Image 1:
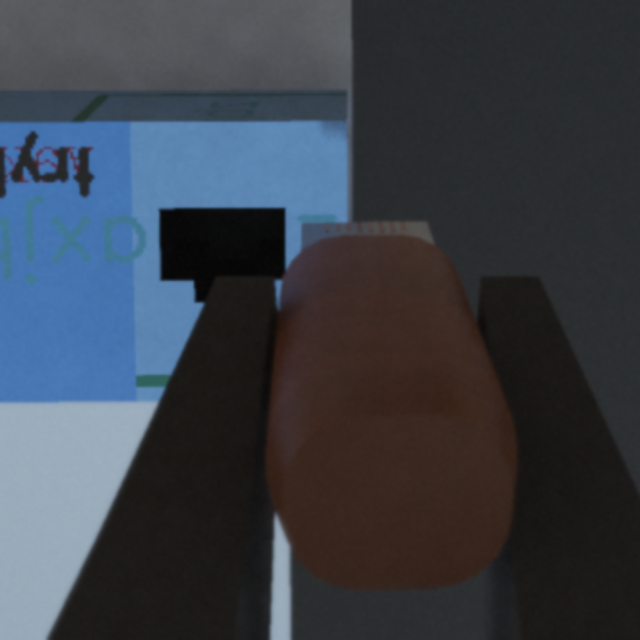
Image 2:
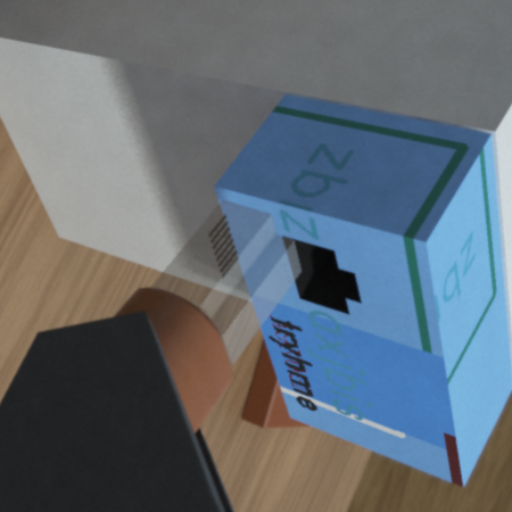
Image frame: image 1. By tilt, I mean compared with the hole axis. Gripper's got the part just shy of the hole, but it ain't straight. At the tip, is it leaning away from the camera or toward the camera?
Away
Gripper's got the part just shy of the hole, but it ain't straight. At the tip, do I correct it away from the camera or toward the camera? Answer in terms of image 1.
Toward
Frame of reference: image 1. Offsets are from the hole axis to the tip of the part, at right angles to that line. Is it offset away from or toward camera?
Toward
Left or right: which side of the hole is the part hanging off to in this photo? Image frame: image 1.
right
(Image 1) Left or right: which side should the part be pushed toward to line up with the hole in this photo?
left
